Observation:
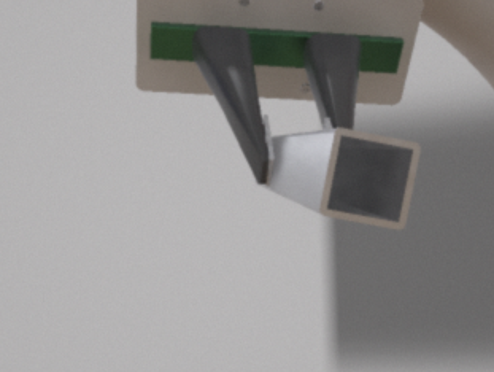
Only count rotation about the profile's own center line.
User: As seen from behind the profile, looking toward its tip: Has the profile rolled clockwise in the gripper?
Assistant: no
